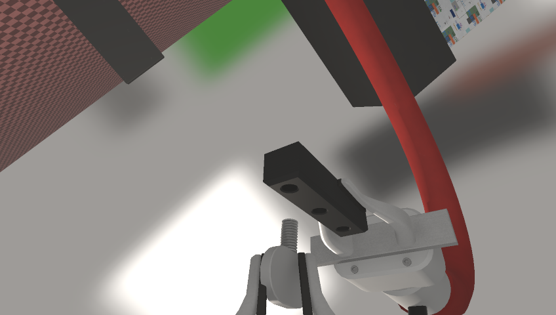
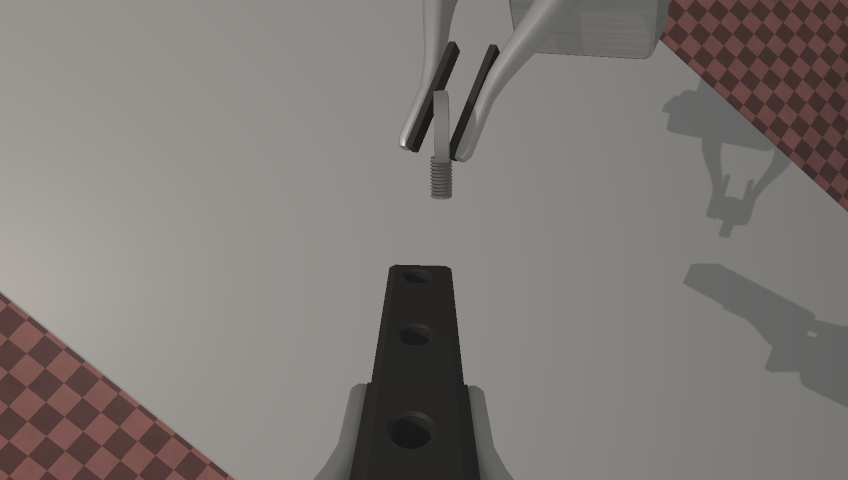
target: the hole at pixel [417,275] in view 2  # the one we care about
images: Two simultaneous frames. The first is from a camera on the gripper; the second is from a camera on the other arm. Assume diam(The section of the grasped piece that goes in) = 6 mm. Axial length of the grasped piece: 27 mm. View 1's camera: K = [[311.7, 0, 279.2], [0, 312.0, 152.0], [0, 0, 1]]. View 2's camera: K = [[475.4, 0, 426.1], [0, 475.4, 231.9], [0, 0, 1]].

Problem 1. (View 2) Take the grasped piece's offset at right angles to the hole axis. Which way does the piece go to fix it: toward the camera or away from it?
Toward the camera, 10 mm.

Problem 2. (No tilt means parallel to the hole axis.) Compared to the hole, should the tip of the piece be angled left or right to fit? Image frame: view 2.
Left.

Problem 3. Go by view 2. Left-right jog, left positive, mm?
6 mm
